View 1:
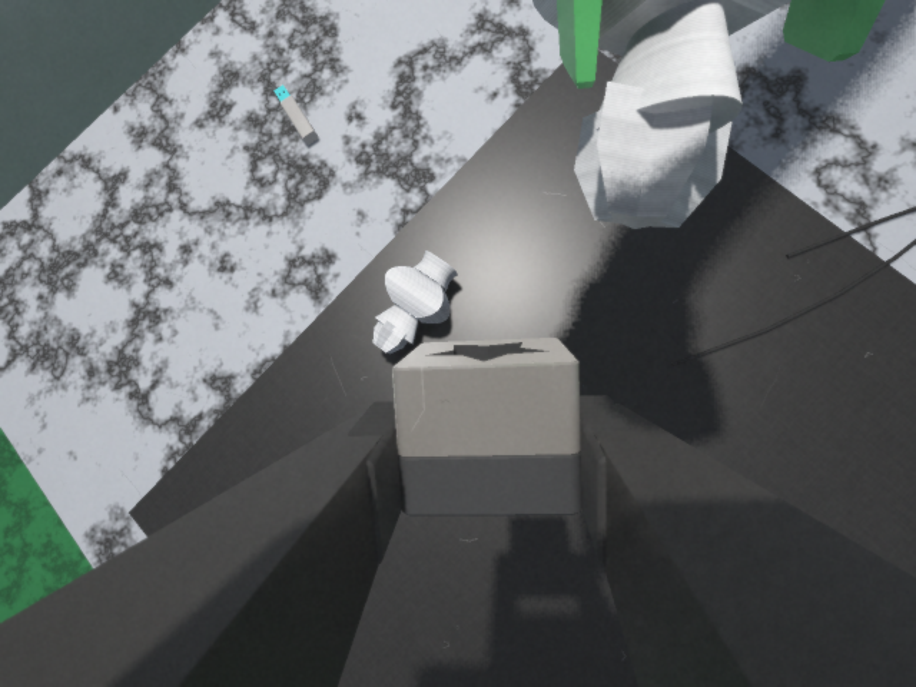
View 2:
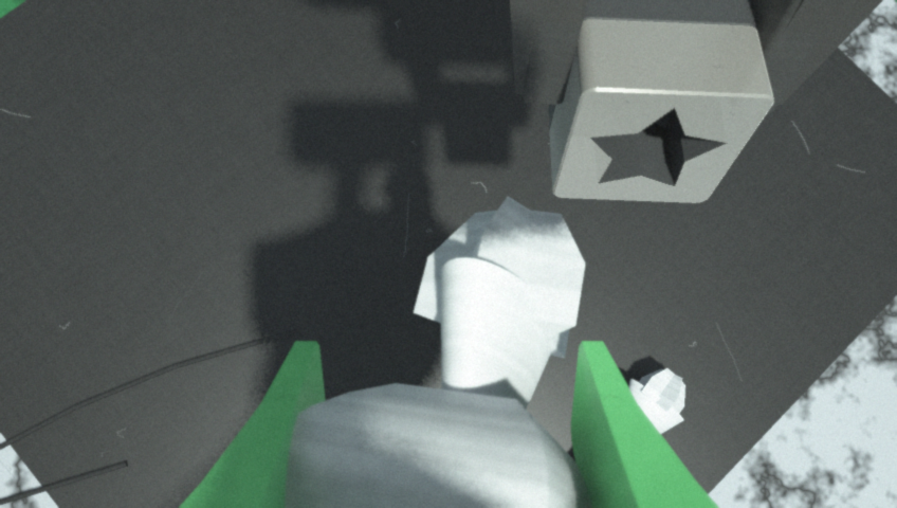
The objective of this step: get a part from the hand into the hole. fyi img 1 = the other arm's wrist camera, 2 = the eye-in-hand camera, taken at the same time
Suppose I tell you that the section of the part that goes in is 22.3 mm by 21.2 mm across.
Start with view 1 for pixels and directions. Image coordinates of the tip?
[635, 221]

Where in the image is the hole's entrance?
[486, 350]

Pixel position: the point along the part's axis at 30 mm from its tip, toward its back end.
[672, 18]

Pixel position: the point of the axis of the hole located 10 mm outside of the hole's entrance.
[484, 297]

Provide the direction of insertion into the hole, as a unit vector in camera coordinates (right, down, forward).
[0.05, 0.99, 0.13]

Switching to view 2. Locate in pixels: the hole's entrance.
[651, 153]

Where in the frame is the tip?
[521, 220]

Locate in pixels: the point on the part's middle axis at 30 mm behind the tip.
[478, 428]

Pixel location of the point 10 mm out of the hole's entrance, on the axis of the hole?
[658, 203]

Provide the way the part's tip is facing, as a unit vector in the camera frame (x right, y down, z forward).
[0.22, -0.89, 0.41]

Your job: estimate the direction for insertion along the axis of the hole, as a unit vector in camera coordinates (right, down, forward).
[0.03, -0.89, 0.46]

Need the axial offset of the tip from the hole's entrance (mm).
21 mm

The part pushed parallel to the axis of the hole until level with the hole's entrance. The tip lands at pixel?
[518, 105]

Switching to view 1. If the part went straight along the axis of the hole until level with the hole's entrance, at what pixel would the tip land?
[636, 355]

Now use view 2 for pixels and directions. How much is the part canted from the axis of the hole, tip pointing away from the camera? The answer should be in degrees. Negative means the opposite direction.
-0.2

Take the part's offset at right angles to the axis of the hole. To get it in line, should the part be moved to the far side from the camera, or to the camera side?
To the far side from the camera, 17 mm.

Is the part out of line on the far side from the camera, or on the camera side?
On the camera side, 17 mm.

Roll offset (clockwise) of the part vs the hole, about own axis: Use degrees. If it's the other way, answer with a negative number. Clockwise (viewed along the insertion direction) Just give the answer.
-22.7

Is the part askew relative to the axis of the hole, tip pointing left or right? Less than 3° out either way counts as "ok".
Right

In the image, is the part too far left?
Yes
